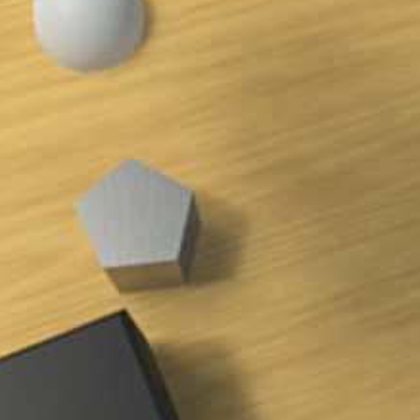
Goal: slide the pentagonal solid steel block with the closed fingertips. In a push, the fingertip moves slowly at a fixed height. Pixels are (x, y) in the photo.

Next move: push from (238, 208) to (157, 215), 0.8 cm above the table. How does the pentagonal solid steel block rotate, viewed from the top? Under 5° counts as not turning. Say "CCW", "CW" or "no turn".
CCW
